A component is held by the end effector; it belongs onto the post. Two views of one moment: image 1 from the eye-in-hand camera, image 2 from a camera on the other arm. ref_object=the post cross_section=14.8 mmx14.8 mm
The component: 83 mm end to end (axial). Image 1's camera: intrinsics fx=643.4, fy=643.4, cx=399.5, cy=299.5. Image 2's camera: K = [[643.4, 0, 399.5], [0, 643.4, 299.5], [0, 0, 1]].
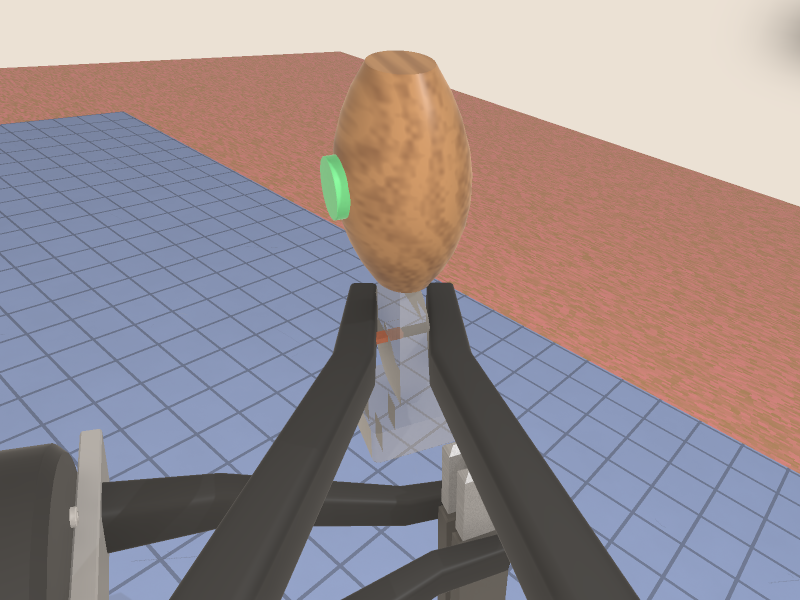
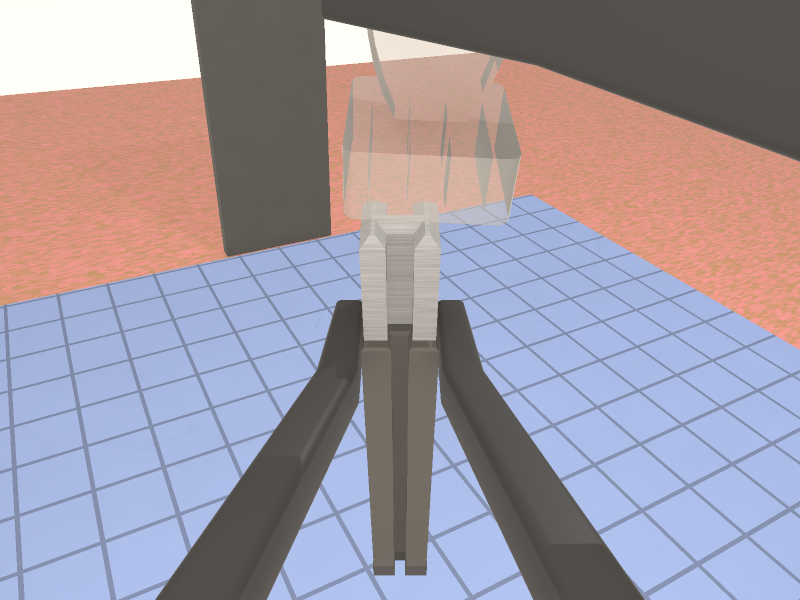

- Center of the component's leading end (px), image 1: [402, 420]
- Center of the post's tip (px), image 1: [478, 451]
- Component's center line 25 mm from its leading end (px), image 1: [401, 338]
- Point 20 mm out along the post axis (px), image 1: [481, 395]
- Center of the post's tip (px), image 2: [399, 217]
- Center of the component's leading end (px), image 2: [424, 178]
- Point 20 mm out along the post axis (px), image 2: [399, 117]
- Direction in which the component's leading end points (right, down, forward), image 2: [-0.05, 0.74, 0.67]
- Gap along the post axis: 22.3 mm
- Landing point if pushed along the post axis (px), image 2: [420, 298]
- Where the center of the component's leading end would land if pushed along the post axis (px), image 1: [404, 484]
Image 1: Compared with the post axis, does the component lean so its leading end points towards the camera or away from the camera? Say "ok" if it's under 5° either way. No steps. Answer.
ok
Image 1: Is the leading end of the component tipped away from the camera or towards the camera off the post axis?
Away
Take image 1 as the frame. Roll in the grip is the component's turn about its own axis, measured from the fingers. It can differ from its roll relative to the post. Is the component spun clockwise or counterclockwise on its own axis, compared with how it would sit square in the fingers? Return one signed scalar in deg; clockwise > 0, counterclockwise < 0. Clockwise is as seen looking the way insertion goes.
-20
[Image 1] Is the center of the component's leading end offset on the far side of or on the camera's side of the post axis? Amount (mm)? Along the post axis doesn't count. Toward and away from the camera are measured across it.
Camera's side, 12.4 mm
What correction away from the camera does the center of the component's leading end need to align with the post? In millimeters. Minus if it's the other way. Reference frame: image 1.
12.4
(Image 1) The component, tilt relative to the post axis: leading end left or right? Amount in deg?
Left, 1°
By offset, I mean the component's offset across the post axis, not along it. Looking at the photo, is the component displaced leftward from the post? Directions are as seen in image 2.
No
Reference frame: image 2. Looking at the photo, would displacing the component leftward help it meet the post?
Yes
